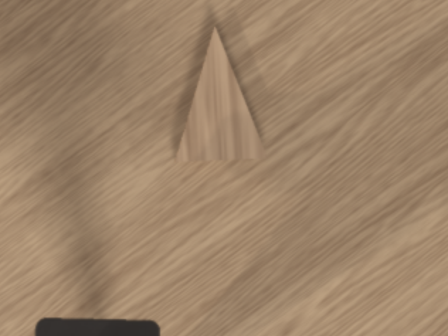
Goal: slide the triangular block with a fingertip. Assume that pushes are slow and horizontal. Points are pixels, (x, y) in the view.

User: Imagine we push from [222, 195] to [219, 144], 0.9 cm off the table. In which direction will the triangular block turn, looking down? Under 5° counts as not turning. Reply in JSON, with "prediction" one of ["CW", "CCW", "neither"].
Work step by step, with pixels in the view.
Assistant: In the view, it goes mostly up.
The center of mass is at [218, 115].
The push's line passes through the center of mass.
Pushing up, through the center of mass, slides it with almost no turn.
Answer: {"prediction": "neither"}
